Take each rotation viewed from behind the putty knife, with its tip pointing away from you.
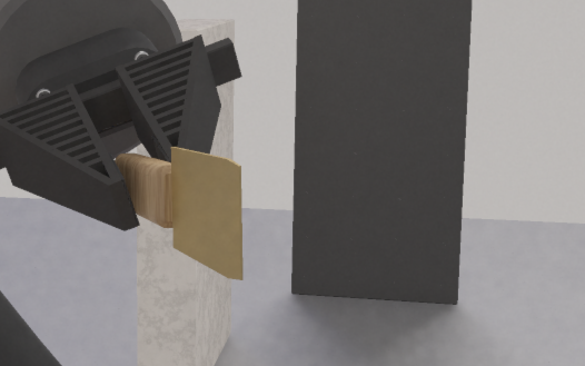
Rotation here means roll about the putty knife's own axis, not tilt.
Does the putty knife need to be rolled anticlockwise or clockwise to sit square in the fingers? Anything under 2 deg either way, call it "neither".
clockwise
